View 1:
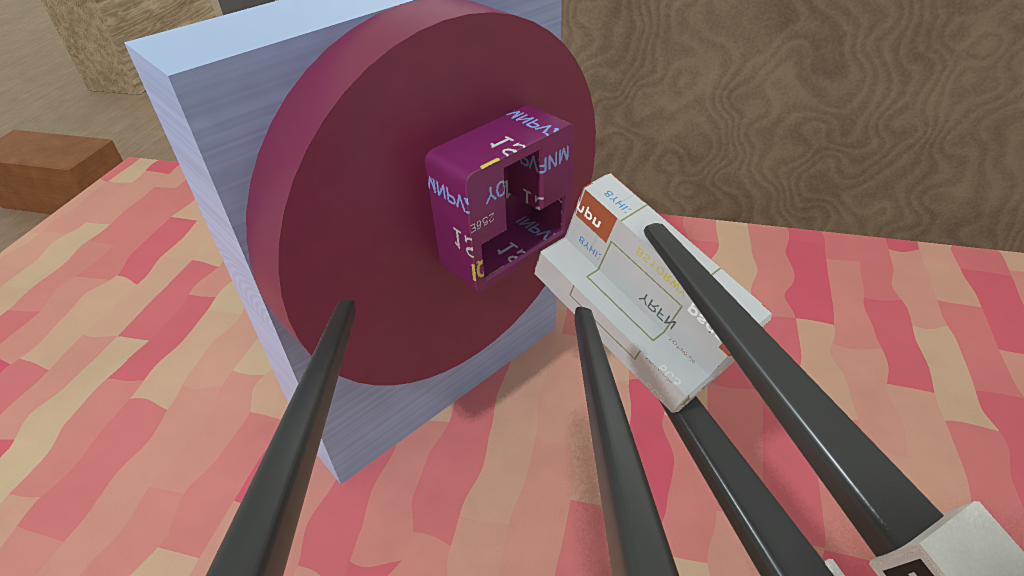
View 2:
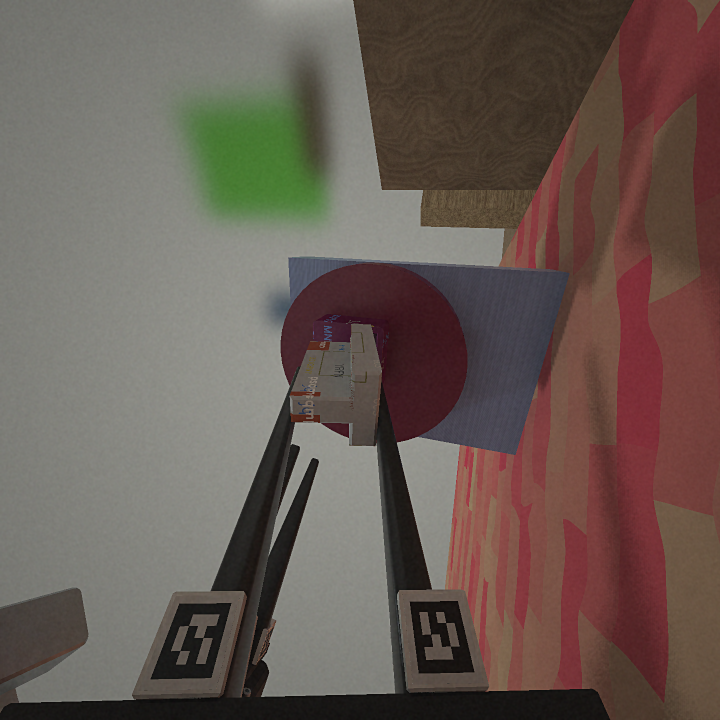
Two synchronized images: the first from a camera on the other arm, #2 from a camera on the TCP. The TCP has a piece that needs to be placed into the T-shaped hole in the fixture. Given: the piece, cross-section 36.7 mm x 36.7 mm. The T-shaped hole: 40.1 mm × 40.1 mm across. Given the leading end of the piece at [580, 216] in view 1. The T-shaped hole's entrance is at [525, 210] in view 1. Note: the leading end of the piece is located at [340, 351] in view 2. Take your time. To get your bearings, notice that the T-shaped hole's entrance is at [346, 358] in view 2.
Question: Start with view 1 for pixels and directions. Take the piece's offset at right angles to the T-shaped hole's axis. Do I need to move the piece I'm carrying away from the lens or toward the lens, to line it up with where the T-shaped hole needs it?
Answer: I need to move it toward the lens.
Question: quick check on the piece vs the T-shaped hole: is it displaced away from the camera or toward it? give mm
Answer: away from the camera, 8 mm
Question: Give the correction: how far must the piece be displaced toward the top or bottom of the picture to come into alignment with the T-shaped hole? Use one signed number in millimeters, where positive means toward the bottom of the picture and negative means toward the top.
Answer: +8 mm
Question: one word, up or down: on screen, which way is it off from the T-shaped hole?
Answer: up
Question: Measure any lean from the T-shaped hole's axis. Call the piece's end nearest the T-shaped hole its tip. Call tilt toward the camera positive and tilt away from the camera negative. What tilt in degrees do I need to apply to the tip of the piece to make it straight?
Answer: -11°
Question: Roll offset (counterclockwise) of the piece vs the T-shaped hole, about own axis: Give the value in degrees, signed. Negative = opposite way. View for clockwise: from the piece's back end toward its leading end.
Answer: -1
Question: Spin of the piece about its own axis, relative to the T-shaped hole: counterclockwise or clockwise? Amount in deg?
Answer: Clockwise, 1°
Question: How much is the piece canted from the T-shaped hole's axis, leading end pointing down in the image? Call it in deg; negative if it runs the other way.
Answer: -13
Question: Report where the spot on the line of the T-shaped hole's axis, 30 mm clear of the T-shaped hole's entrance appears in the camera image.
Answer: [588, 247]
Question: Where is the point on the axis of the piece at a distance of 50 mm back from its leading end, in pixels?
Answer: [688, 315]
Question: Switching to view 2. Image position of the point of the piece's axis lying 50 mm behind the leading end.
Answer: [336, 389]
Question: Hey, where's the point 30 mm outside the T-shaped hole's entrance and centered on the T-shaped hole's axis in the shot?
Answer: [332, 375]
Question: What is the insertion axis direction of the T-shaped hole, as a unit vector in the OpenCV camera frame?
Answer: [0.25, -0.35, 0.90]
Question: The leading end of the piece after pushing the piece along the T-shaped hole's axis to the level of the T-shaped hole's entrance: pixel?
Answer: [347, 343]
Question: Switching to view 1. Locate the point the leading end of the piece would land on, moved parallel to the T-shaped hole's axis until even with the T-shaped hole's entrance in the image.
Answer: [547, 198]
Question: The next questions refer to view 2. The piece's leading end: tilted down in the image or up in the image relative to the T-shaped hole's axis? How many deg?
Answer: Up, 2°
